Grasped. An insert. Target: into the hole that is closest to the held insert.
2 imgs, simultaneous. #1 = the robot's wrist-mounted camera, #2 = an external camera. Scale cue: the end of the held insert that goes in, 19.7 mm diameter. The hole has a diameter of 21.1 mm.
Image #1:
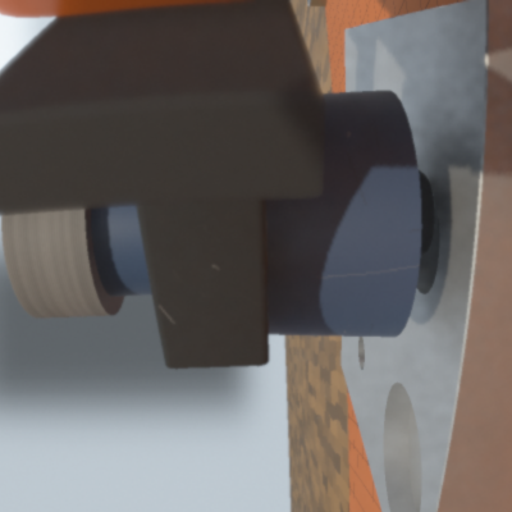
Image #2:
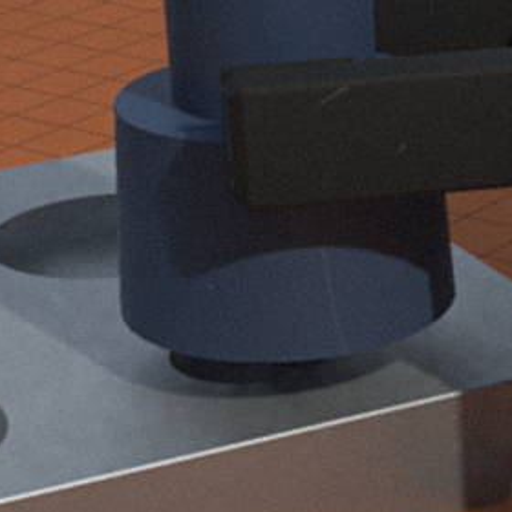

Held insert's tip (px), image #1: (422, 213)
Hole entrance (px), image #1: (421, 236)
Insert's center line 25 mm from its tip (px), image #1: (281, 215)
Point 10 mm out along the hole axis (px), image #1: (368, 237)
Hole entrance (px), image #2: (250, 351)
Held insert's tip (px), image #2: (291, 343)
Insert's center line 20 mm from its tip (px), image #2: (281, 196)
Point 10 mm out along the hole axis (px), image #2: (244, 279)
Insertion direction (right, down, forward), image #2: [0.04, 0.89, 0.45]
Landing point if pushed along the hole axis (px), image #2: (291, 349)
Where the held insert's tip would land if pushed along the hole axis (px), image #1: (426, 213)

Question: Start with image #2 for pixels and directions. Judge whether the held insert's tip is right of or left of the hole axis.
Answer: Right

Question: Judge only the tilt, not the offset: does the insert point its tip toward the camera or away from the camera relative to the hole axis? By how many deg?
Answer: 0°

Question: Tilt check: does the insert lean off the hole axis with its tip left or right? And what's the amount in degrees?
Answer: 0°

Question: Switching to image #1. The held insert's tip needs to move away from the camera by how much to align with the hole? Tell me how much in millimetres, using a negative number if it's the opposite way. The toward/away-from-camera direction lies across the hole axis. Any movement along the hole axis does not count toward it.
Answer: 3.4
